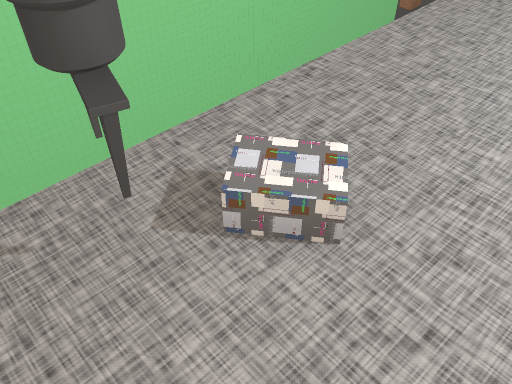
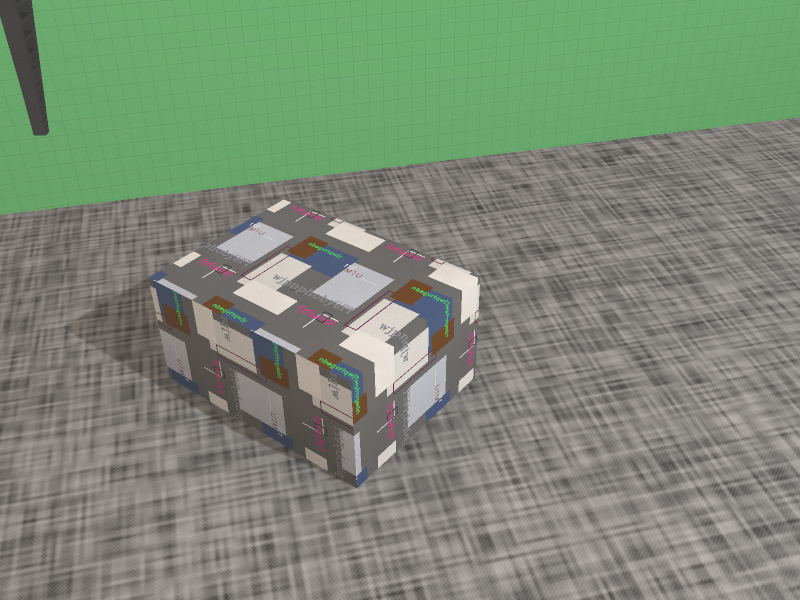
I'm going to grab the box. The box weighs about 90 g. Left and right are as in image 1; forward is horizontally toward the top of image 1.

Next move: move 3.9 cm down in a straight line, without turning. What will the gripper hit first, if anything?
Nothing
